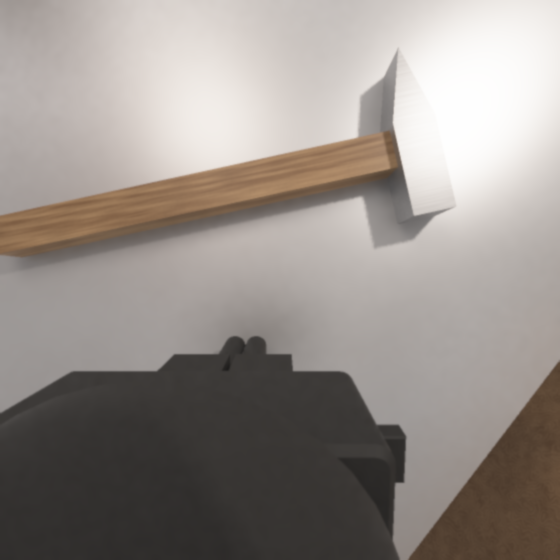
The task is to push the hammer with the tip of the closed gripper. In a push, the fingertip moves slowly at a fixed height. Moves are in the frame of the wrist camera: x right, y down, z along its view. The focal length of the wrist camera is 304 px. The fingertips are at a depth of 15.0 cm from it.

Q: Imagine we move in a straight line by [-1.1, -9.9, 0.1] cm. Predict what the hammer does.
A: It slides, and turns clockwise by about 20° (seen from above).
